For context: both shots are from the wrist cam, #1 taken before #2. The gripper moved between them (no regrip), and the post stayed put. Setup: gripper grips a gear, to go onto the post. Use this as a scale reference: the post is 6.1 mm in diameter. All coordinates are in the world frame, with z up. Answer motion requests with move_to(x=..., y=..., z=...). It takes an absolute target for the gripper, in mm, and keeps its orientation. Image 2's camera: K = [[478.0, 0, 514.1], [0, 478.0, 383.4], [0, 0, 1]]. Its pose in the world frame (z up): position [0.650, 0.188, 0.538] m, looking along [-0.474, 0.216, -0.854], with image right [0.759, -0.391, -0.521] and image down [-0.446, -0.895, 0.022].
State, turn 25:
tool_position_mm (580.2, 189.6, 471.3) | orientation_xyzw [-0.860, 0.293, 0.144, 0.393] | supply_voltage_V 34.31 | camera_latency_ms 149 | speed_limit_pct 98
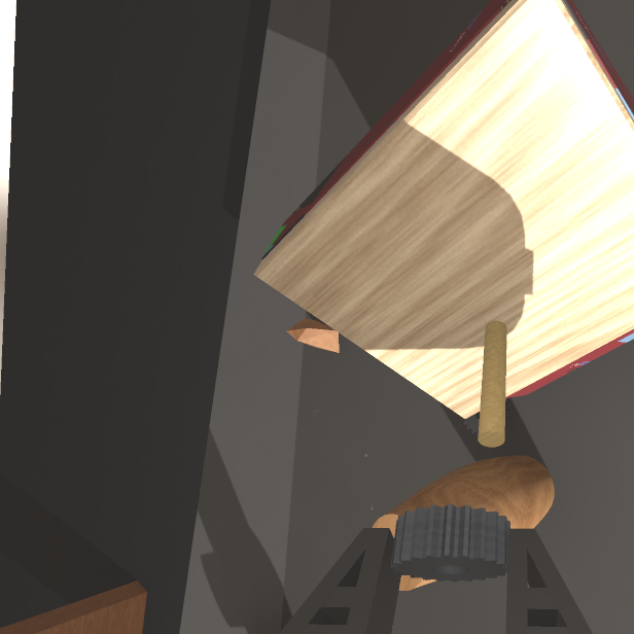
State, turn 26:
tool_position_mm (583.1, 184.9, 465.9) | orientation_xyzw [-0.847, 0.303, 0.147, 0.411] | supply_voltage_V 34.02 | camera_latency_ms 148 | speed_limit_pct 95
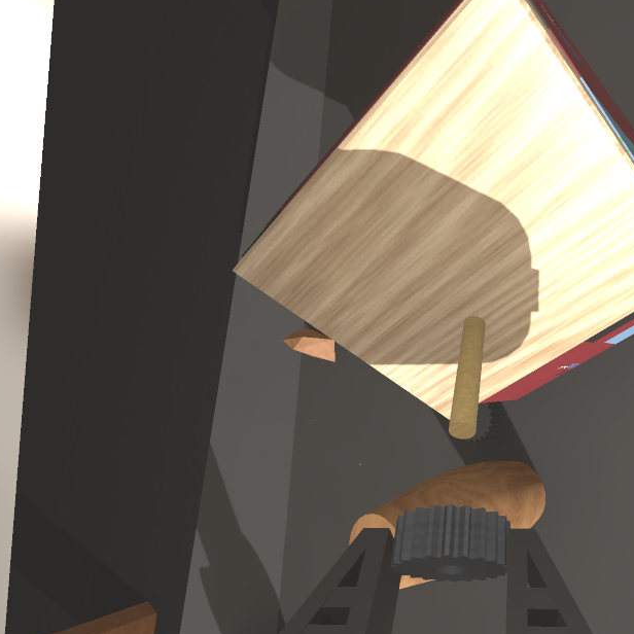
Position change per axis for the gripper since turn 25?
(2.9, -4.7, -5.4)

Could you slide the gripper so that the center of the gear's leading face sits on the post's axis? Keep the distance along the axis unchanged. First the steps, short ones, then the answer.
Now at (583.1, 184.9, 465.9)
Move by (1.5, 1.3, 1.6)
x: 583.1 + 1.5 = 584.6
y: 184.9 + 1.3 = 186.2
z: 465.9 + 1.6 = 467.5
Final answer: move_to(x=584.6, y=186.2, z=467.5)
